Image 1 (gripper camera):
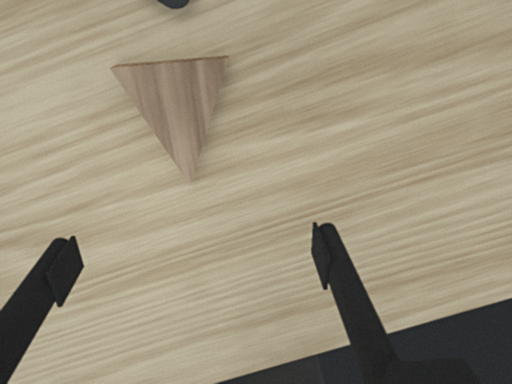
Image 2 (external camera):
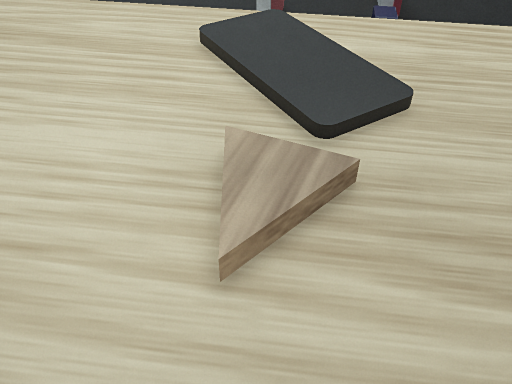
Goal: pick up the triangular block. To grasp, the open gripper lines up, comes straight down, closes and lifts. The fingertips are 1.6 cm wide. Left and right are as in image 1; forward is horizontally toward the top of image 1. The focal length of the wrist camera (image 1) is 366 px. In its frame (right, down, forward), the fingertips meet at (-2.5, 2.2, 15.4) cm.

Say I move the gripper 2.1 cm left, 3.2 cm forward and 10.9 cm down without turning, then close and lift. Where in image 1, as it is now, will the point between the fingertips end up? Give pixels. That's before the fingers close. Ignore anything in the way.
(173, 106)

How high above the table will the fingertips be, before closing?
0.9 cm

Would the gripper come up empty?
No.
